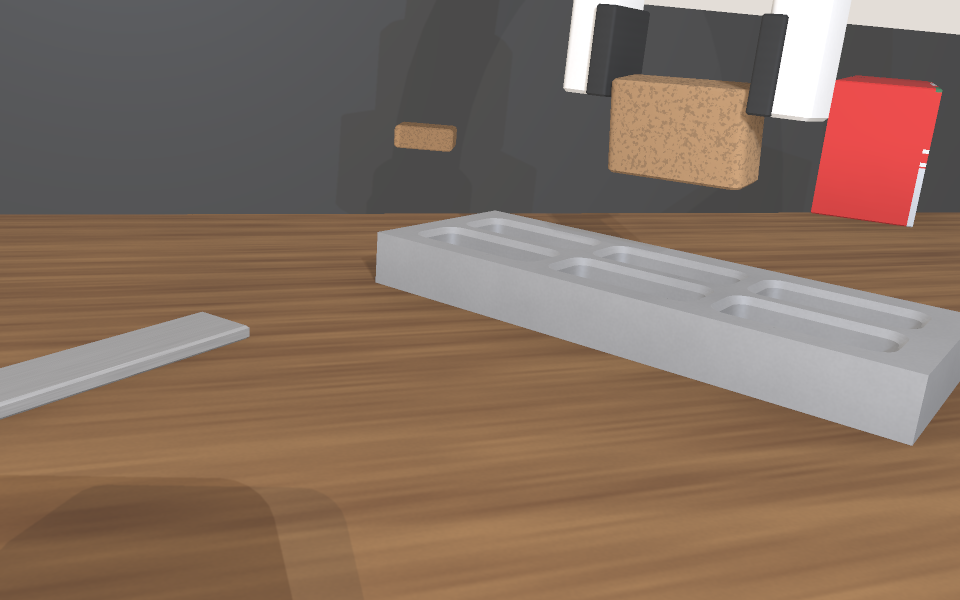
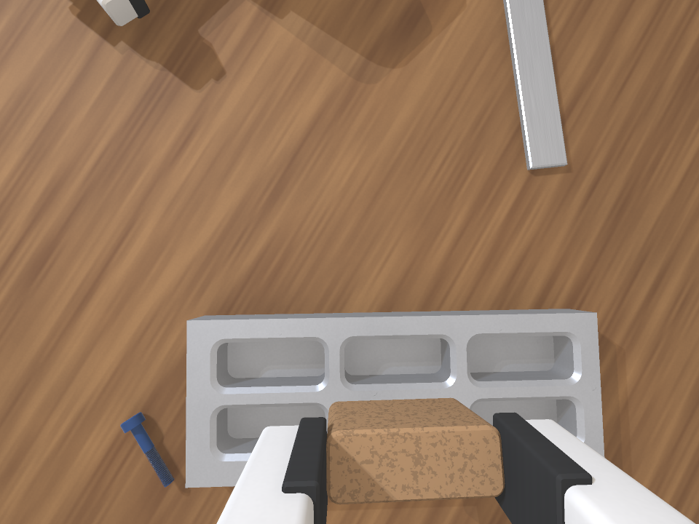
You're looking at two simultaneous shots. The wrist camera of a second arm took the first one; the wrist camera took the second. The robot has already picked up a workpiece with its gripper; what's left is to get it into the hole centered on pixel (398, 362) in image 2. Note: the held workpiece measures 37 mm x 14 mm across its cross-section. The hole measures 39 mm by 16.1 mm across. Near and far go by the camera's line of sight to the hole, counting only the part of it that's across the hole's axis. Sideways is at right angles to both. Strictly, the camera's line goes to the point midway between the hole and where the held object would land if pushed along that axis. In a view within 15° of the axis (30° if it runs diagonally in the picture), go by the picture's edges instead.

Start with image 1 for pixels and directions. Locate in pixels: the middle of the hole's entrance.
[628, 277]
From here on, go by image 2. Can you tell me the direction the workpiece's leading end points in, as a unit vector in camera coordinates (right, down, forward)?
[-0.04, 0.15, 0.99]
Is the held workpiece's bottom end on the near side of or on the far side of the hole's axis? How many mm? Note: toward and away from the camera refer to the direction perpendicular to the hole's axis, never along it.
Far side, 6.8 mm
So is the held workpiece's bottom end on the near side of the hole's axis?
No
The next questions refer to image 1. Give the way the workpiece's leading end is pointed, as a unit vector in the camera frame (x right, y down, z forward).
[0.01, 0.93, 0.35]
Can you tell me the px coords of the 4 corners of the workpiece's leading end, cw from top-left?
[607, 171], [630, 163], [756, 181], [737, 190]
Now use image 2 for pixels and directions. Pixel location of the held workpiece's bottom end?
[395, 425]
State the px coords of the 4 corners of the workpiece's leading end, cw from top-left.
[331, 403], [456, 399], [459, 447], [331, 452]
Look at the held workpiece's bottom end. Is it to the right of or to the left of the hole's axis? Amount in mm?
Left, 9.6 mm
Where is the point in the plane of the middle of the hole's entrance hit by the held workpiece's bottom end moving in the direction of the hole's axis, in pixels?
[383, 391]
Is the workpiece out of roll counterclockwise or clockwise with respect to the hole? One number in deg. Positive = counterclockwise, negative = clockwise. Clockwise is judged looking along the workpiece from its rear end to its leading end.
0
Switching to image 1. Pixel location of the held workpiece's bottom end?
[680, 176]
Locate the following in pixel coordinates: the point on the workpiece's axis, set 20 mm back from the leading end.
[686, 97]
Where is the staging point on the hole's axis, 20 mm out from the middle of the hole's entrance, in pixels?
[638, 202]
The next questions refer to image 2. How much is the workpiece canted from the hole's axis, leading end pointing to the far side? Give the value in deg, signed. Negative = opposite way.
5
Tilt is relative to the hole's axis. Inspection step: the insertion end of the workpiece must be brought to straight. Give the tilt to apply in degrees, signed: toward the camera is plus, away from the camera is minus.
5°
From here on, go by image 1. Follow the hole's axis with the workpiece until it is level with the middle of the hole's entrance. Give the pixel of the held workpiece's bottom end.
[666, 276]
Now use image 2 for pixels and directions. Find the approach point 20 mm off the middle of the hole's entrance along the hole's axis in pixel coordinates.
[410, 379]
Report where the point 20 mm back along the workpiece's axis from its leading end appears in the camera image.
[412, 457]
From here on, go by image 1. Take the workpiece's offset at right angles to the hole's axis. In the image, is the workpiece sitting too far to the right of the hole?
Yes
